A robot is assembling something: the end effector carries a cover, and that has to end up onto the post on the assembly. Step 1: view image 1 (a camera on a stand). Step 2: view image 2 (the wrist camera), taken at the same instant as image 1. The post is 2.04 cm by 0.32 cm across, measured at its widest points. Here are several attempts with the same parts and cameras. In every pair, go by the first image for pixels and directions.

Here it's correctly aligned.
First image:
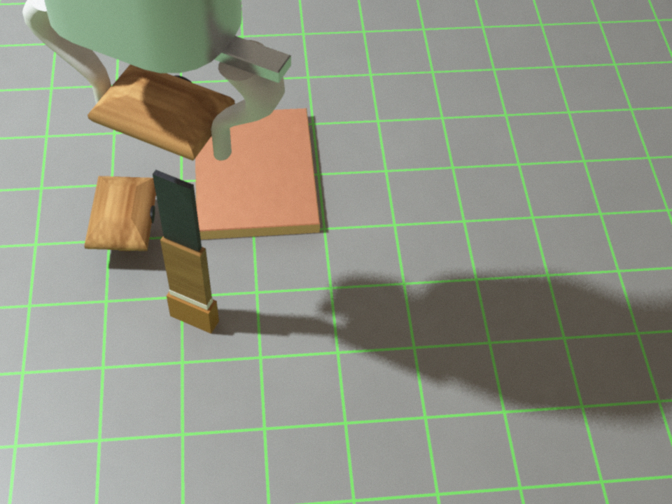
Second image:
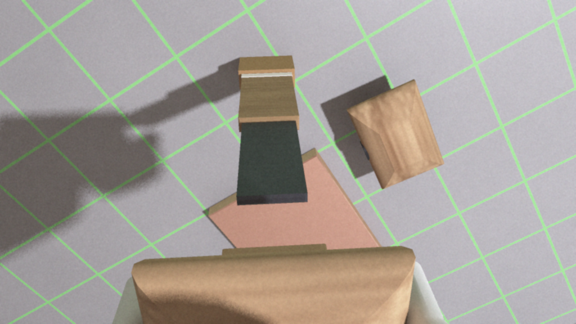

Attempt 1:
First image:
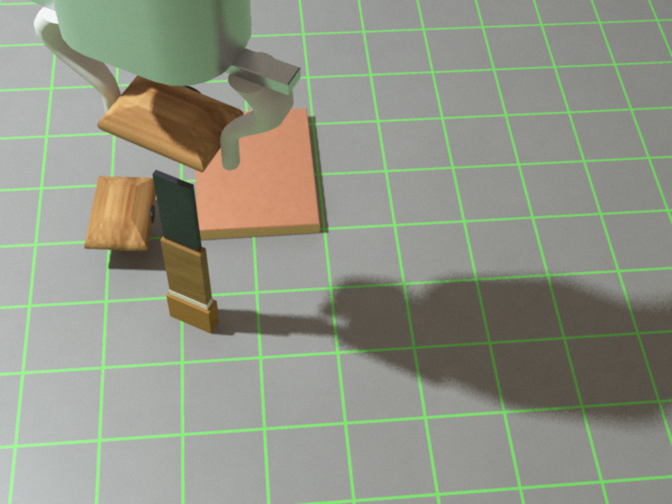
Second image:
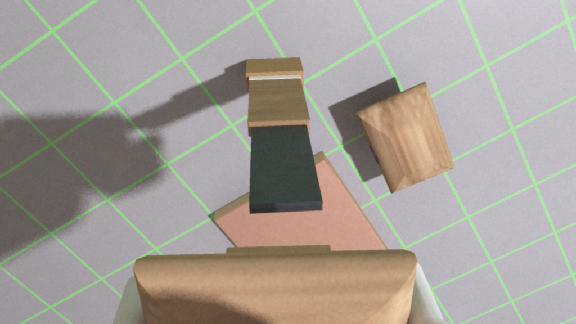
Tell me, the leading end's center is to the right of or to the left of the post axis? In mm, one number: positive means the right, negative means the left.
2.5
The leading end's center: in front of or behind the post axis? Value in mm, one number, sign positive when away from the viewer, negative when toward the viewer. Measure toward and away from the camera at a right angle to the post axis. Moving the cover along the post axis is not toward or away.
-1.3
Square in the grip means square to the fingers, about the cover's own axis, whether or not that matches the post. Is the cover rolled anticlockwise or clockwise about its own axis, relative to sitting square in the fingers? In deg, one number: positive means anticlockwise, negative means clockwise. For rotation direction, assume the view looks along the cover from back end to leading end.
0

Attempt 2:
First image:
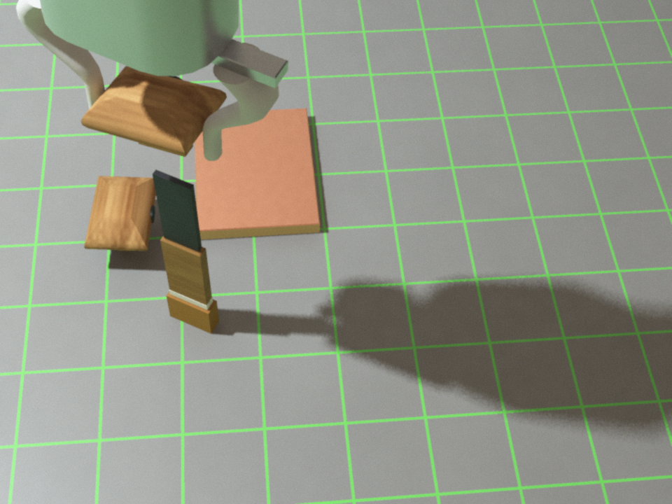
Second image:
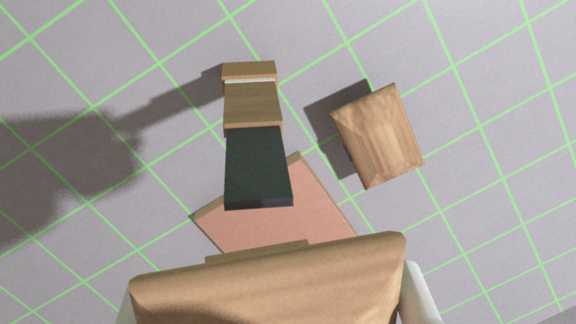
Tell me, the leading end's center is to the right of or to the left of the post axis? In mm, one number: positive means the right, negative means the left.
-0.7
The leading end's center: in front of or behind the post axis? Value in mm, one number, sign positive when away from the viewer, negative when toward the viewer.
-3.0
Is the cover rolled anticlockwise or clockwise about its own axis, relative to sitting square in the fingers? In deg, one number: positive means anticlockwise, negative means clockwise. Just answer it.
0

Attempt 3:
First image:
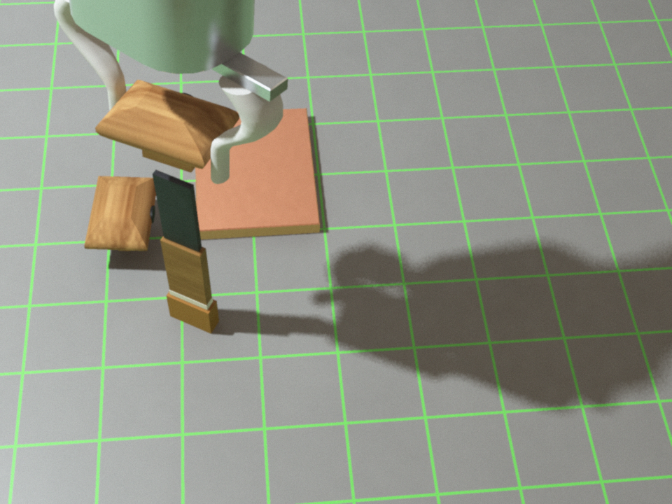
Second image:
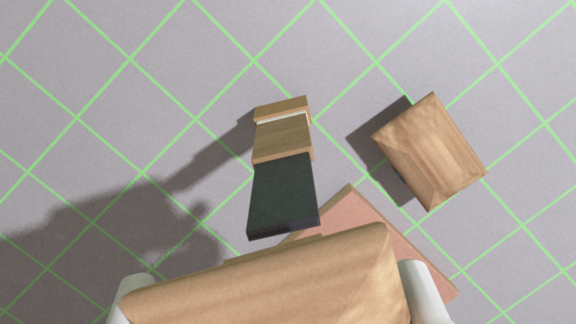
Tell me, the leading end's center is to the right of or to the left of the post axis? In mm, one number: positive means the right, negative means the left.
0.2
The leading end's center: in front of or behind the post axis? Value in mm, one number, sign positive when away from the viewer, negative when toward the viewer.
-2.1
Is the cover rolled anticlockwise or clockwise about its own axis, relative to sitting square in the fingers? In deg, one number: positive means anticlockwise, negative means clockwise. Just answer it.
16
